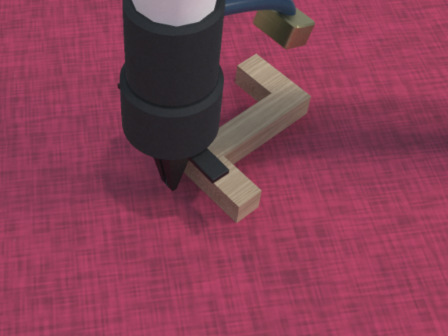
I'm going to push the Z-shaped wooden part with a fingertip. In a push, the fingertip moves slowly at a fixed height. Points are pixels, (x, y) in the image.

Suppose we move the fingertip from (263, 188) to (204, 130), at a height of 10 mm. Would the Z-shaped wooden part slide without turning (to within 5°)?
No
